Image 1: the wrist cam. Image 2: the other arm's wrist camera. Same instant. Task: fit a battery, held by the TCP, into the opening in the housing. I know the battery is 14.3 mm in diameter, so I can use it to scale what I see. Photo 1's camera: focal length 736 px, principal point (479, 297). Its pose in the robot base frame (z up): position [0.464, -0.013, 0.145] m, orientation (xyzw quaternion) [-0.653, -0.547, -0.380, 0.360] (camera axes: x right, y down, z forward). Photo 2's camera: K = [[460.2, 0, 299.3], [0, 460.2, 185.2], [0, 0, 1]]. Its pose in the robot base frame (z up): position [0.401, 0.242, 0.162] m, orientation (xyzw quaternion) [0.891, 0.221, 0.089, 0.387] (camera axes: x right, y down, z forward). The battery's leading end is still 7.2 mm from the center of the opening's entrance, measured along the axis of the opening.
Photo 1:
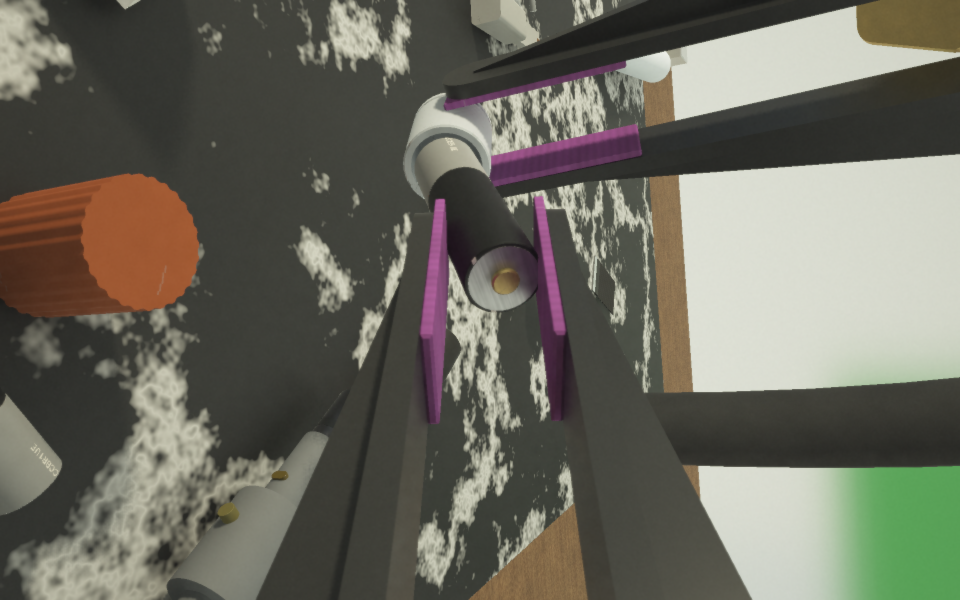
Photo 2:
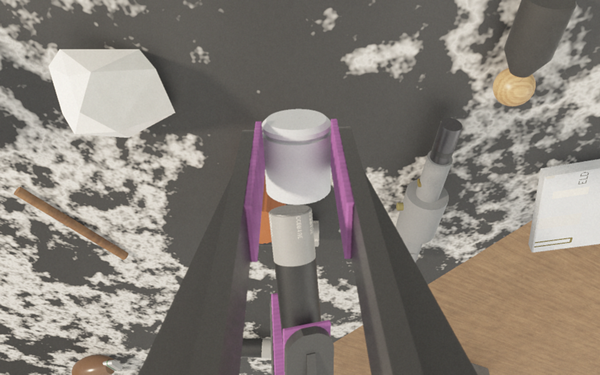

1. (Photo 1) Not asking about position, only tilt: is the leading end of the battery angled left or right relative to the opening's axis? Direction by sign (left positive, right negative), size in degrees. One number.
+15

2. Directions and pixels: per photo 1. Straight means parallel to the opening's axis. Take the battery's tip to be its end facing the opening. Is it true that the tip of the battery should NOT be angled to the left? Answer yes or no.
yes

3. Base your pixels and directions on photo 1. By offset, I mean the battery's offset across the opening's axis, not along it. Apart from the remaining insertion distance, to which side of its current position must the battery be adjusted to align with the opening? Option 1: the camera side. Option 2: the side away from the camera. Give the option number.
2

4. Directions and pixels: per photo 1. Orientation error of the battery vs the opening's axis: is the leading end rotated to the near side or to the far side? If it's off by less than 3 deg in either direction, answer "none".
far side
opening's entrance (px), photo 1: (446, 167)
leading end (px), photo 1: (445, 167)
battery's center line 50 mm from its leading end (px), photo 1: (504, 279)
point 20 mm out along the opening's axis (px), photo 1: (440, 205)
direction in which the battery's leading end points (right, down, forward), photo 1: [-0.24, -0.53, 0.81]
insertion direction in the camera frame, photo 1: [0.03, -0.56, 0.83]
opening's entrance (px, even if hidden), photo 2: (298, 188)
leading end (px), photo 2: (290, 209)
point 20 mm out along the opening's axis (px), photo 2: (300, 239)
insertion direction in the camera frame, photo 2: [-0.03, -0.88, -0.47]
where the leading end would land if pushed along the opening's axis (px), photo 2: (289, 190)
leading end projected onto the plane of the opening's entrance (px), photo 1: (447, 154)

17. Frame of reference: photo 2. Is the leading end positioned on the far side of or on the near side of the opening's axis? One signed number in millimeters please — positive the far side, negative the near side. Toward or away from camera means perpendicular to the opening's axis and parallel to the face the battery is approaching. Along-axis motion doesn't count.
-1.0

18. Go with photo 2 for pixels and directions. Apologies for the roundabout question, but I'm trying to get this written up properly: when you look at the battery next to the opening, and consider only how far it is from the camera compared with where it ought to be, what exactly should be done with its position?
Move it farther from the camera

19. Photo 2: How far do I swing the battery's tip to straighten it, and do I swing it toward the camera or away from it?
15°, toward the camera

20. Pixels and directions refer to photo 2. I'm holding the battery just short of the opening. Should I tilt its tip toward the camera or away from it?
Toward the camera.
